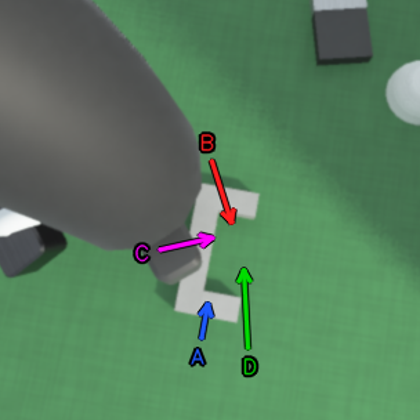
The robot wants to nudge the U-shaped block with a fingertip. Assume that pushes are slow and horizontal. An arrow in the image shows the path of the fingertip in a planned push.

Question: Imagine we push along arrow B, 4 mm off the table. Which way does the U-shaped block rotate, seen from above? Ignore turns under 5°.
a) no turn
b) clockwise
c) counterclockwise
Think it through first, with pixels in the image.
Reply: The push goes from (211, 161) to (231, 222).
In the image, it goes mostly down.
The center of mass is at (210, 250).
The push's line passes right of the center of mass.
Pushing down, right of the center of mass, turns it clockwise.
Answer: b
